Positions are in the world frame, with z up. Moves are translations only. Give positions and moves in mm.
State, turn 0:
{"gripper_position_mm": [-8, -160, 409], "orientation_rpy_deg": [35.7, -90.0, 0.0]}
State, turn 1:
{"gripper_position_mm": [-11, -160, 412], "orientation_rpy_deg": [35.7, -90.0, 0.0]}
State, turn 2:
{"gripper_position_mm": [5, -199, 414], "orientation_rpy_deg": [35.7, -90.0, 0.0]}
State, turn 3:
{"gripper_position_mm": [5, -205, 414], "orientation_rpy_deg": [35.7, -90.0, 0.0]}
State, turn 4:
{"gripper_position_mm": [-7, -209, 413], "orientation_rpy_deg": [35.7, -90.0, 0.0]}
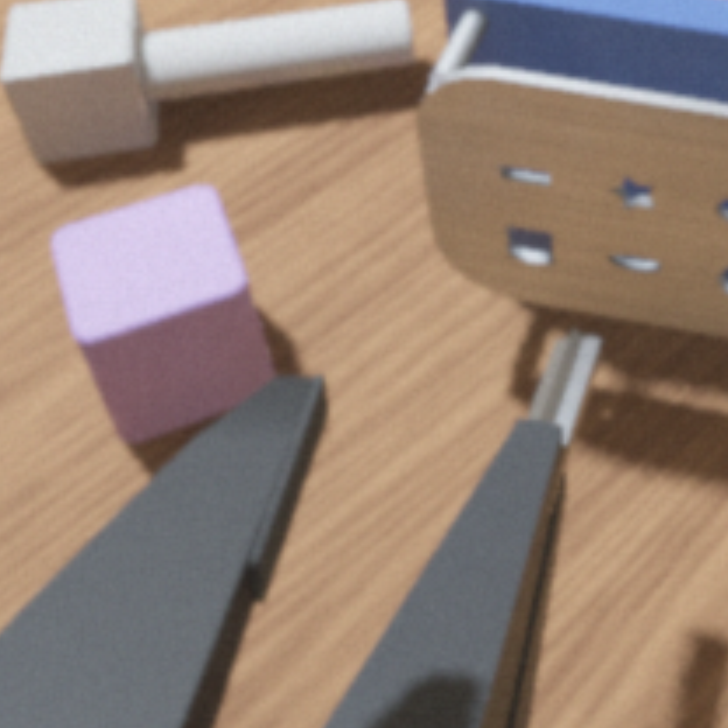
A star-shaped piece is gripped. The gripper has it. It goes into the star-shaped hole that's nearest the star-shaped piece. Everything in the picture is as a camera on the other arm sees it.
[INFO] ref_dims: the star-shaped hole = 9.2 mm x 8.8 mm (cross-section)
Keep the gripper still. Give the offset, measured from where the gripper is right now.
[0, 0, 0]
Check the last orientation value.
[35.7, -90.0, 0.0]
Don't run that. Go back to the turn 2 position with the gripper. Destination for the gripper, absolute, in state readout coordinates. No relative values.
[5, -199, 414]
